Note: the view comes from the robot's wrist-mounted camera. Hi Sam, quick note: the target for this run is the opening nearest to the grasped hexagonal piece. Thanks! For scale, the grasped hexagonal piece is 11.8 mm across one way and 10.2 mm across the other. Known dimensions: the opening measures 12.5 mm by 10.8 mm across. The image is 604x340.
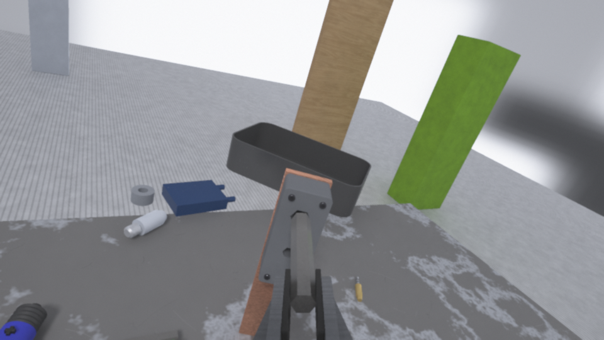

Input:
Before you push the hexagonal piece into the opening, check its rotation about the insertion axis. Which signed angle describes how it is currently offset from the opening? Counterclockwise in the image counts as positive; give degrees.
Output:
+13°
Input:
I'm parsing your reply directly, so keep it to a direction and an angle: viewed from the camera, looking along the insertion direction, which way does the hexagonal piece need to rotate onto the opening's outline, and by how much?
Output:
clockwise 13°
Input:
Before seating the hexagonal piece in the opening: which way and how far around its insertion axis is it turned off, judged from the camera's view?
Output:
counterclockwise 13°
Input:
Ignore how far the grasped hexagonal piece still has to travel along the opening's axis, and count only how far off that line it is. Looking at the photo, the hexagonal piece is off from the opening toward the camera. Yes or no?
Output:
Yes
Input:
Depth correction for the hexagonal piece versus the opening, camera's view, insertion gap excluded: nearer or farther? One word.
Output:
farther
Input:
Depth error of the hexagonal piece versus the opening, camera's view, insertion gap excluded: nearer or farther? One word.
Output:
nearer
